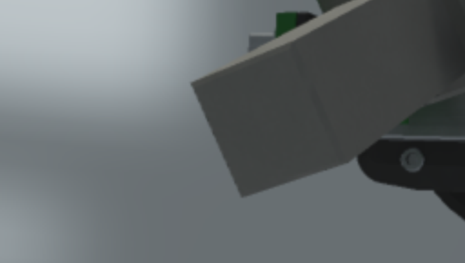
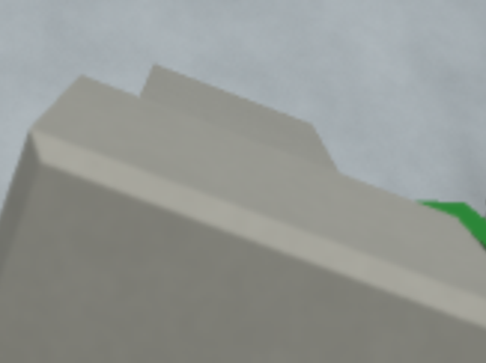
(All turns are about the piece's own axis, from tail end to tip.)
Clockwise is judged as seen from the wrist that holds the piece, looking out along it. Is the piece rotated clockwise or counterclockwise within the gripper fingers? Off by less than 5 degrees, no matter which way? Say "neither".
clockwise

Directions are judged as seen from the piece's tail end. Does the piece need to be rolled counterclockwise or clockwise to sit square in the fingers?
counterclockwise

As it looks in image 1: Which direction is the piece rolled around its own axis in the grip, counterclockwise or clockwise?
counterclockwise

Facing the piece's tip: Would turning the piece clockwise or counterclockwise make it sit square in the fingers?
clockwise
